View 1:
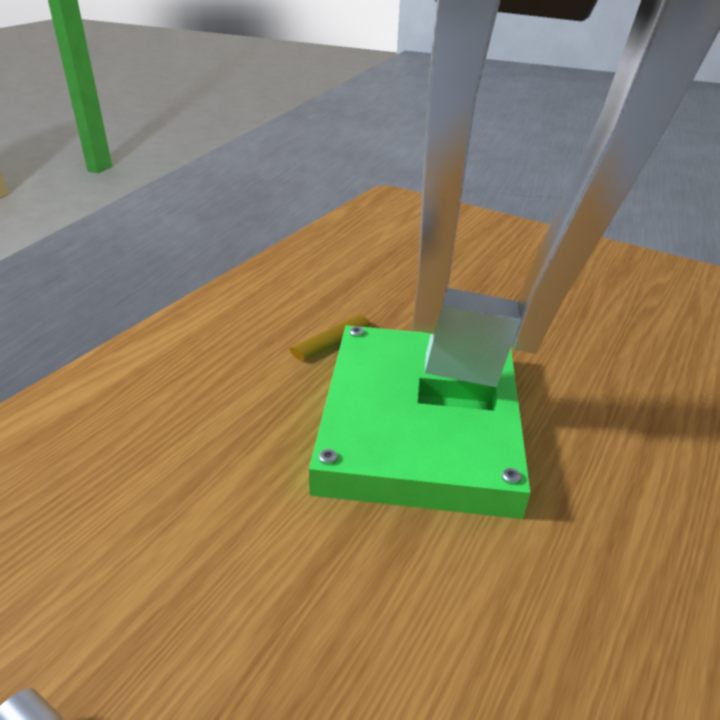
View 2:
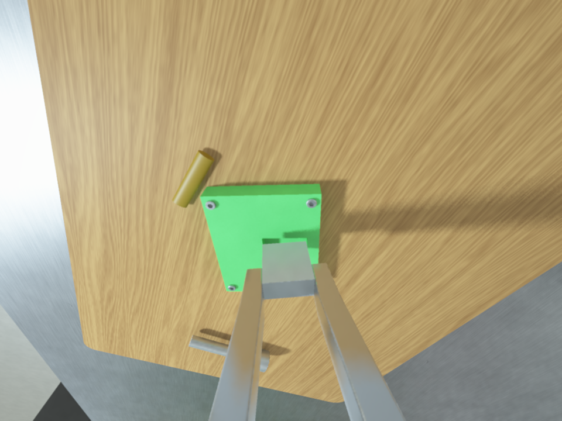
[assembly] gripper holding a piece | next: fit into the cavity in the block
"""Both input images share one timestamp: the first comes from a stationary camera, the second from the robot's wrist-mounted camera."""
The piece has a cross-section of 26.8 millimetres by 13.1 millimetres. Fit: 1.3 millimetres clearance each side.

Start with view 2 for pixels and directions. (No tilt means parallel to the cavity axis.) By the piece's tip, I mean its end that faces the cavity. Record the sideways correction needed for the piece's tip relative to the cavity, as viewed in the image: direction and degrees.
Right, 7°

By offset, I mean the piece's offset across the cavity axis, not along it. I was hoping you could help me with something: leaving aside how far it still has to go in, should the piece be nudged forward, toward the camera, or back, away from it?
back

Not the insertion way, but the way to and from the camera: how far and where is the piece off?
5 mm too close to the camera

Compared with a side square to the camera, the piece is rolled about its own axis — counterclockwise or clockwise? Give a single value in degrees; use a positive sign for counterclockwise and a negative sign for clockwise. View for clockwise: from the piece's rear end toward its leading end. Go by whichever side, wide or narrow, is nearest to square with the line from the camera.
-3
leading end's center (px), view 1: (460, 369)
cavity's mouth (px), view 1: (457, 393)
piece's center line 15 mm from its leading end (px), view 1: (470, 337)
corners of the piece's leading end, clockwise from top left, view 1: (426, 353), (495, 366), (496, 387), (424, 373)
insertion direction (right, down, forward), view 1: [-0.03, 0.81, 0.59]
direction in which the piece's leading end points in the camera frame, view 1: [-0.14, 0.79, 0.60]
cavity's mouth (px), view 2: (284, 247)
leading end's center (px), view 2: (284, 250)
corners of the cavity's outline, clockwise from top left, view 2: (261, 238), (307, 238), (307, 255), (264, 255)
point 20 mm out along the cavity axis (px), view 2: (283, 270)
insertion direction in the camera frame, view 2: [0.05, -0.55, 0.83]
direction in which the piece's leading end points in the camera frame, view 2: [-0.06, -0.55, 0.83]
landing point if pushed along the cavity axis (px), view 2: (284, 242)
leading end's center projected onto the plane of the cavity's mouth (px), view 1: (458, 386)
